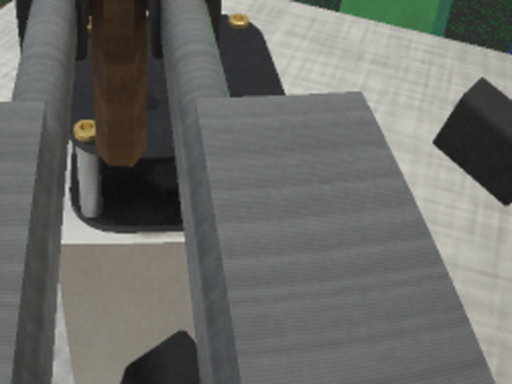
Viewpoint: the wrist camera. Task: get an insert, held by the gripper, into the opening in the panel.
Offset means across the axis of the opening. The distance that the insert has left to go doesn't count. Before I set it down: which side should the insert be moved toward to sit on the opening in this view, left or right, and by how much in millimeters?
Right, 4.1 millimeters
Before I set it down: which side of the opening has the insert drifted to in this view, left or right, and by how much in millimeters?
Left, 4.1 millimeters
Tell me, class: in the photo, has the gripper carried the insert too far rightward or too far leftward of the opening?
It has carried it too far leftward.
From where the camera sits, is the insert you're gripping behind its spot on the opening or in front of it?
In front
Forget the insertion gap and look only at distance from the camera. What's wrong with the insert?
Too close to the camera.
